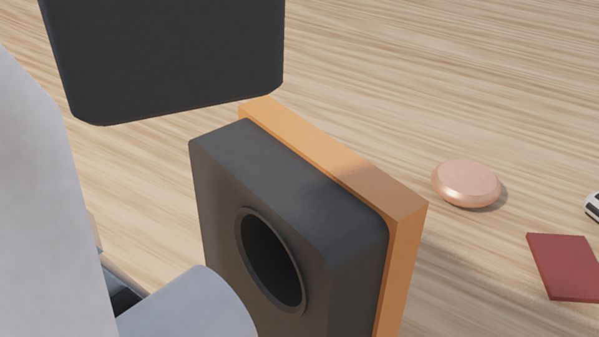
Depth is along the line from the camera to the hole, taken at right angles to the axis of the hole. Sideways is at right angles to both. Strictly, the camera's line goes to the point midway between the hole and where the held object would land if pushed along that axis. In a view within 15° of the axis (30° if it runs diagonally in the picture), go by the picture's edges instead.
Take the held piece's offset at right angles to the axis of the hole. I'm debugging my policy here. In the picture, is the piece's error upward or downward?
Downward
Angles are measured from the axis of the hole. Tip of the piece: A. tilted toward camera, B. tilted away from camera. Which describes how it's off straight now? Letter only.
B
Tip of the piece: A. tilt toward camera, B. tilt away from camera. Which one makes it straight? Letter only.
A
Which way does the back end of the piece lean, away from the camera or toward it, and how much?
Toward the camera, 3.9 degrees.
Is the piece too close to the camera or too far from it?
Too close
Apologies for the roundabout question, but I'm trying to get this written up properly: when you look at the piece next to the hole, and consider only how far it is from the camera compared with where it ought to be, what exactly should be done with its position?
Move it farther from the camera
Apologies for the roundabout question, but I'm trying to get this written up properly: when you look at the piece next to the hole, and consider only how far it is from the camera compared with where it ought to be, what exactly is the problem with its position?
It's too close to the camera
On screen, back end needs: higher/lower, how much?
Higher, 5.4°
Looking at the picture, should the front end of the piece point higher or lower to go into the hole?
lower
